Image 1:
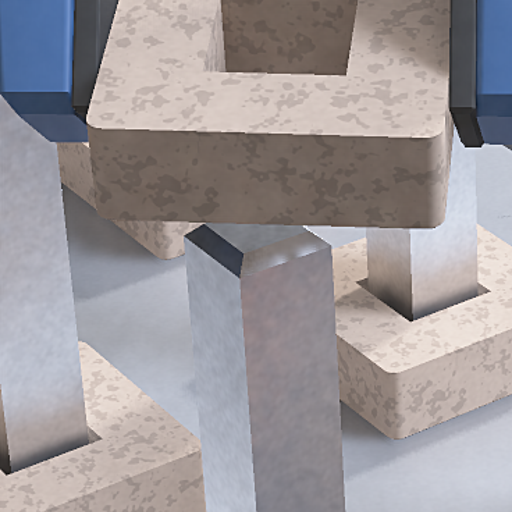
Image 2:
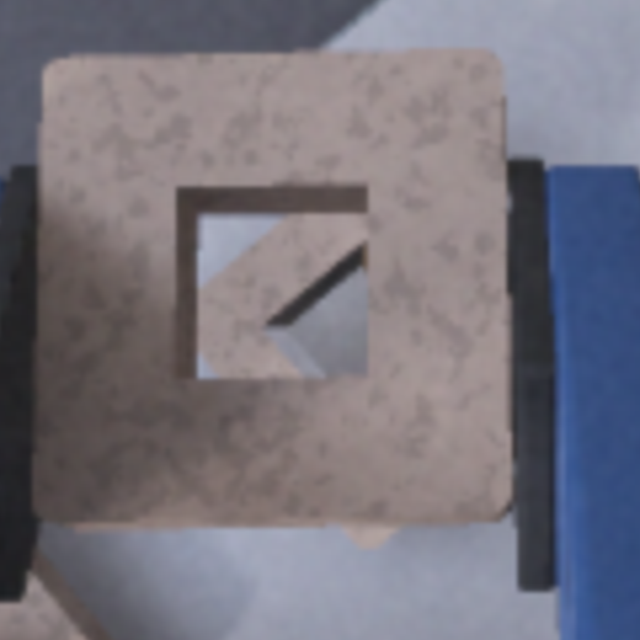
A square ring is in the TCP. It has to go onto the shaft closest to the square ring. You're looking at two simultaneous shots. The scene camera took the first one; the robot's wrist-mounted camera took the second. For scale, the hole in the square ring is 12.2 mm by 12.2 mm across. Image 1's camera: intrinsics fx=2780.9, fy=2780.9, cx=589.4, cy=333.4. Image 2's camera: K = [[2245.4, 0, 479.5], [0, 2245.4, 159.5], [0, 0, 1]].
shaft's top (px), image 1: (256, 227)
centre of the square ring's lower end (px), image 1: (287, 125)
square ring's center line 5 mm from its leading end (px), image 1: (284, 78)
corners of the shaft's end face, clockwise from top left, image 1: (203, 223), (268, 201), (309, 230), (243, 253)
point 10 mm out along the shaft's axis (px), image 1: (249, 129)
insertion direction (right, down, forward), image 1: [0.00, 0.85, 0.52]
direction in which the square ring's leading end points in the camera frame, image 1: [-0.02, 0.77, 0.63]
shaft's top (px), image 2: (354, 335)
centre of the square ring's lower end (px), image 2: (288, 304)
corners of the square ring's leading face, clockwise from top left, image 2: (73, 94), (505, 84), (514, 523), (63, 531)
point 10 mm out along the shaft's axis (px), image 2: (345, 335)
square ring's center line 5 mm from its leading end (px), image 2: (280, 292)
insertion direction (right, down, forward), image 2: [0.00, 0.08, 1.00]
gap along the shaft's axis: 11.5 mm
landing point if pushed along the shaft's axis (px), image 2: (303, 306)
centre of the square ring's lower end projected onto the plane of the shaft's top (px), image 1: (294, 239)
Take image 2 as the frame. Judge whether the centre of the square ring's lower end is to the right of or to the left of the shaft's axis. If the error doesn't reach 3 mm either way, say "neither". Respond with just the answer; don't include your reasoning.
left
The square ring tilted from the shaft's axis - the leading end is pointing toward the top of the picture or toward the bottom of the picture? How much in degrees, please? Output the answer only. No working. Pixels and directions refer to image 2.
down, 8°
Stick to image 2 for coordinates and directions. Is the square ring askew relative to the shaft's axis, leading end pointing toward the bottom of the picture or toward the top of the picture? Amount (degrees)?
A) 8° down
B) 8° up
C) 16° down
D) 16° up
A
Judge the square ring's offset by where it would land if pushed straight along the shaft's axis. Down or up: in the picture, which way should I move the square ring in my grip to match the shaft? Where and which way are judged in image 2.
down
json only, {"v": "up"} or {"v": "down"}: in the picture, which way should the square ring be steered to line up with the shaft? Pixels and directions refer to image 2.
{"v": "down"}
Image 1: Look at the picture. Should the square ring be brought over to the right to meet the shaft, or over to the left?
left
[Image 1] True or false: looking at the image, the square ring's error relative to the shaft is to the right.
True
